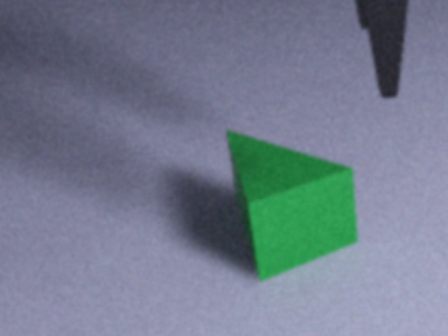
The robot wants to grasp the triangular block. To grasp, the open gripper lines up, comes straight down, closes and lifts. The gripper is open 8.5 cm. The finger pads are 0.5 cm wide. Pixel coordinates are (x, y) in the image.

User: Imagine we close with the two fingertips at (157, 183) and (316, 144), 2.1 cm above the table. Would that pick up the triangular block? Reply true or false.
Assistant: true
